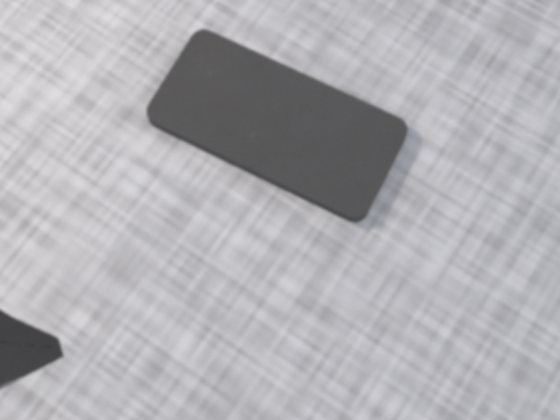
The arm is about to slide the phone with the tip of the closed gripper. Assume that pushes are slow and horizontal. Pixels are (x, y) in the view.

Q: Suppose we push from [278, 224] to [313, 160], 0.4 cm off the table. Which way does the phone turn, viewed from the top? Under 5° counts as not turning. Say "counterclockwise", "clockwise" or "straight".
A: counterclockwise
